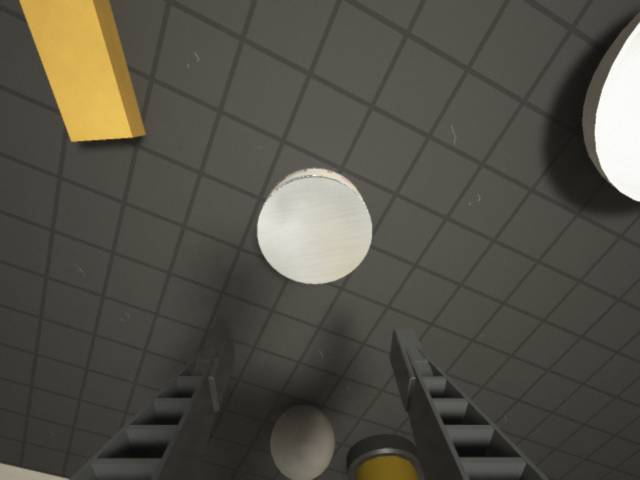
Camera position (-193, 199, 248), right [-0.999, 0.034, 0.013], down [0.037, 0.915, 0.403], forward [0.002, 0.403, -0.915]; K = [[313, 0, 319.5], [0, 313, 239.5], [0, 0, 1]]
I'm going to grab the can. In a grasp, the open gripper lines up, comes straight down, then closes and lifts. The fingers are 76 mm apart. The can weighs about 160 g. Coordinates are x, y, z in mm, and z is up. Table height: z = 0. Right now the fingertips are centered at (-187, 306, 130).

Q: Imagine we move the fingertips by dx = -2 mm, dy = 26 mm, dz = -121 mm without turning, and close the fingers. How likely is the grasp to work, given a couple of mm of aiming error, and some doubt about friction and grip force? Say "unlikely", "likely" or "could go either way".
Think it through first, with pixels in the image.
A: Open fingertips: (273, 268) and (360, 269)
Their height above the table: 9 mm
Way in: clear.
The fingers overlap it by 26 mm from their tips.
They meet a corner or a slope.
That's too steep for friction to hold.
Answer: unlikely
